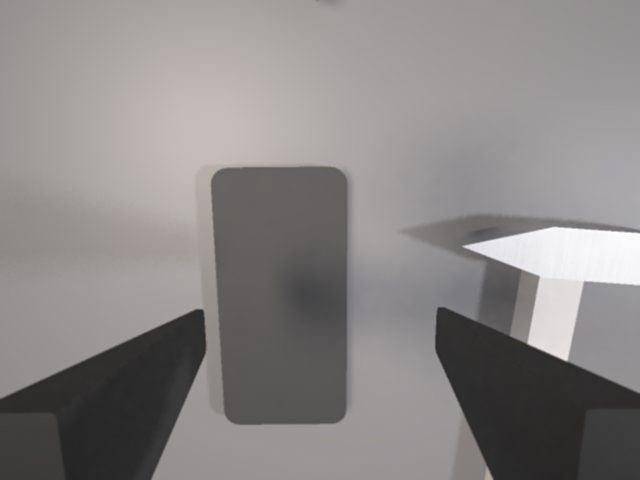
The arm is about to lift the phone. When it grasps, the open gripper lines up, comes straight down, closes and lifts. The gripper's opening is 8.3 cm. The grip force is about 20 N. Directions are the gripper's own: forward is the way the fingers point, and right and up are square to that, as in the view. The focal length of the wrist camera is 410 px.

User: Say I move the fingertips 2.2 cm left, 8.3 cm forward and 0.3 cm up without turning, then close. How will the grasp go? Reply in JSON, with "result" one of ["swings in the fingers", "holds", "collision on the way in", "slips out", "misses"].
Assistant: {"result": "holds"}

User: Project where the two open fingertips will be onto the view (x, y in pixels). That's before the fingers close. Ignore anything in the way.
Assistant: (206, 264) and (355, 263)

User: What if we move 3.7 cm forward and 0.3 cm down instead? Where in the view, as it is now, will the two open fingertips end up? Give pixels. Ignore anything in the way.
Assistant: (228, 303) and (412, 302)

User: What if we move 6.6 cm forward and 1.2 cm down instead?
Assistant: (241, 299) and (399, 298)

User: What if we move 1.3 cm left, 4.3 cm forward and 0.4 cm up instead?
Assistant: (203, 284) and (382, 282)

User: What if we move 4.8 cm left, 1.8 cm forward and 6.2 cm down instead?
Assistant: (115, 447) and (307, 445)

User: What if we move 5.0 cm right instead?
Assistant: (343, 329) and (573, 327)

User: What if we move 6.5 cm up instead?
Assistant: (193, 146) and (444, 144)

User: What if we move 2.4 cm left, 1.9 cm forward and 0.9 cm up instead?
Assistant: (157, 290) and (364, 289)

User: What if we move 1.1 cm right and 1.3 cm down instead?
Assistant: (238, 362) and (464, 360)
